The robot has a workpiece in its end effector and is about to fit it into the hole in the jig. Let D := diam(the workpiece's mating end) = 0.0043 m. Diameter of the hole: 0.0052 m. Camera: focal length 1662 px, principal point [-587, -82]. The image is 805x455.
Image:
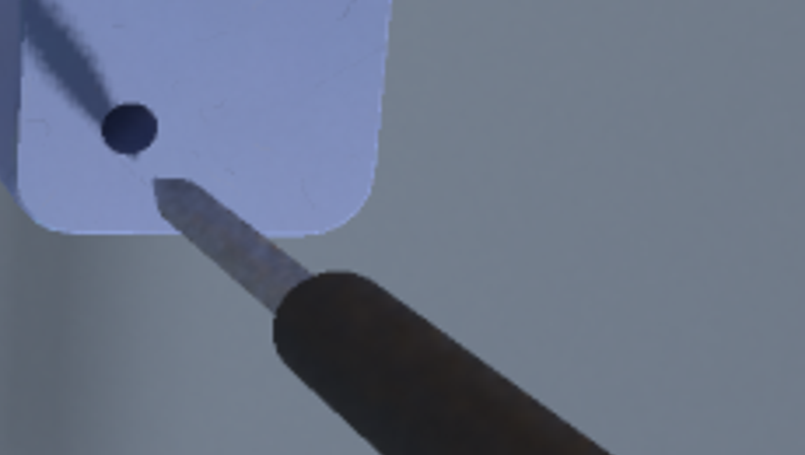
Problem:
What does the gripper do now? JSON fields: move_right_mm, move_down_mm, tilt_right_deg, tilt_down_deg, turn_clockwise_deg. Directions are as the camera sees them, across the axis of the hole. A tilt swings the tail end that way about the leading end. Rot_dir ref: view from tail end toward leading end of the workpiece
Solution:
{"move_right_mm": -2.3, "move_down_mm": -4.6, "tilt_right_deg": 0, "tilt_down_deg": 3, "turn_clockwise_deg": 0}
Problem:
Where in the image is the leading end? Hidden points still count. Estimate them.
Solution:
[155, 180]
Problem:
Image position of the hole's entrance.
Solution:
[129, 128]
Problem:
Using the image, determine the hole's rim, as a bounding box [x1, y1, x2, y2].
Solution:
[101, 102, 157, 154]
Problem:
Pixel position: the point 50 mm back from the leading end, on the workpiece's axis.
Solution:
[432, 409]
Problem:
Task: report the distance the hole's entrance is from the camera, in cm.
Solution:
17.4 cm
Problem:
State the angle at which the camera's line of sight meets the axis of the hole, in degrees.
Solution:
26 degrees
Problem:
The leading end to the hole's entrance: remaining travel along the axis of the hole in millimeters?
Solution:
1.5 mm
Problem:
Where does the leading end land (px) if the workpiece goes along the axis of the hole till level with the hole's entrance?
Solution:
[149, 175]
